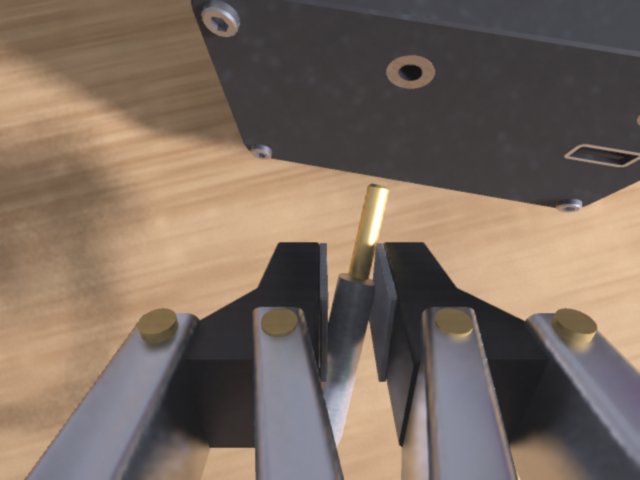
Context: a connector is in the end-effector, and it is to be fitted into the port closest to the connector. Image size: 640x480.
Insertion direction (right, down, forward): [0.18, -0.95, 0.24]
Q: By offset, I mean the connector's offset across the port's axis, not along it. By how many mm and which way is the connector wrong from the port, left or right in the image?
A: 3 mm left
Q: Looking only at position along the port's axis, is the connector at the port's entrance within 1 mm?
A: No
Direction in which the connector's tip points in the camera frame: [0.20, -0.97, -0.13]
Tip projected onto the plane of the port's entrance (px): (394, 86)
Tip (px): (378, 184)
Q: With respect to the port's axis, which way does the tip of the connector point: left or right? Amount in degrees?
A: 4.2° right
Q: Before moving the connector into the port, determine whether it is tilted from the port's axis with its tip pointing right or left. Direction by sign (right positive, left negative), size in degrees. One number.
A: +4.2
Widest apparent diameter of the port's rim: 25 px
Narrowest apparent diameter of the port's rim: 17 px
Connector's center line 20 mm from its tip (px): (355, 289)
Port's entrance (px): (410, 72)
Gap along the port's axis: 21 mm
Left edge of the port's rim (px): (398, 71)
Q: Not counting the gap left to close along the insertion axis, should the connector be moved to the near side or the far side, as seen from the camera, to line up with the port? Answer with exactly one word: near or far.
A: near
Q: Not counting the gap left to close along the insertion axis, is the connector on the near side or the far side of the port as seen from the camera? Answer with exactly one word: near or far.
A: far
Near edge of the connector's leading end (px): (378, 184)
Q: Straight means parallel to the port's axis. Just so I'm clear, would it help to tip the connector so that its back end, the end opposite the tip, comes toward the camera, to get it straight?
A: Yes
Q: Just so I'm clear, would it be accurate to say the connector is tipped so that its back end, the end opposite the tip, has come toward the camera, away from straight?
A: No
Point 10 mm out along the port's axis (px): (403, 120)
